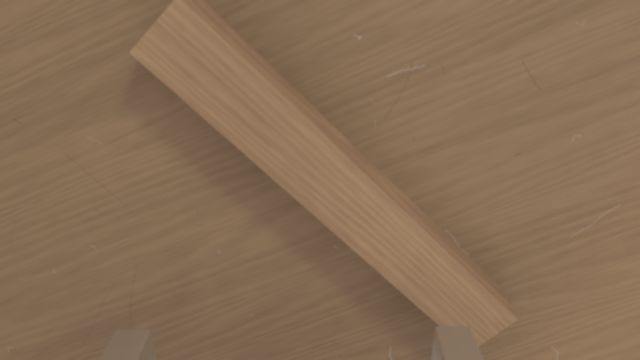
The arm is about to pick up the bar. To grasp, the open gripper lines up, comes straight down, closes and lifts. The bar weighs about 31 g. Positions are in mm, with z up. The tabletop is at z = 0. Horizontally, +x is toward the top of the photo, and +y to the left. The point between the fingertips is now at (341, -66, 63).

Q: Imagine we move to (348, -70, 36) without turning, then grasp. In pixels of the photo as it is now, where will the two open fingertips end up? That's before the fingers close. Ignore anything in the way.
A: (193, 274) and (431, 271)

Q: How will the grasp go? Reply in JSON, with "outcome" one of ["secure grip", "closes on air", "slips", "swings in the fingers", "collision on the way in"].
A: {"outcome": "closes on air"}

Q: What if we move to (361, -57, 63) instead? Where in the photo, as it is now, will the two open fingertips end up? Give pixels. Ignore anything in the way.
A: (108, 294) and (401, 290)

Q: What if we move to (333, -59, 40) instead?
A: (159, 325) and (391, 322)
